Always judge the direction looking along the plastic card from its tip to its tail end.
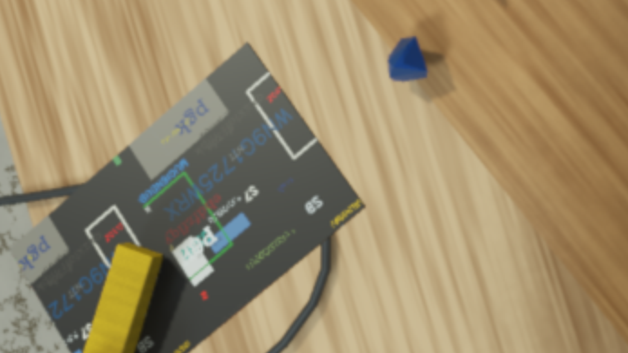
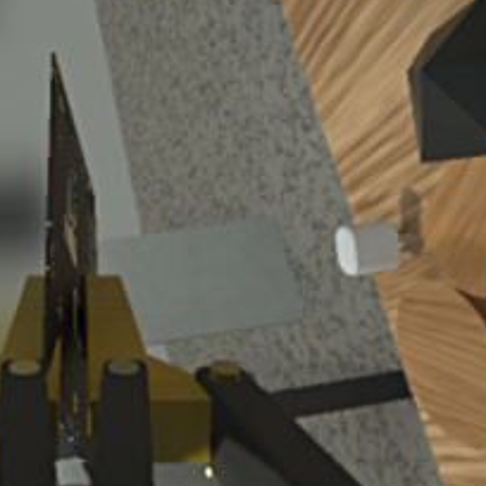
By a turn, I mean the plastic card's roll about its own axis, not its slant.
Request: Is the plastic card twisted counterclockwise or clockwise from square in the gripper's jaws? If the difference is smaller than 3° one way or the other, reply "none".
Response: clockwise

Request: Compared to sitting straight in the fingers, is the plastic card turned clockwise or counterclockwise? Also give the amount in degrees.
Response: clockwise, 12°
